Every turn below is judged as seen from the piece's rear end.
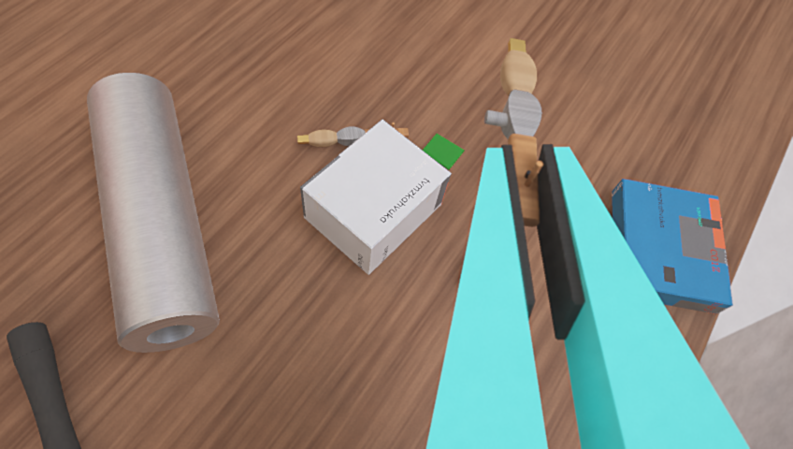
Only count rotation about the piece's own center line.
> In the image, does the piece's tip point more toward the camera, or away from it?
away
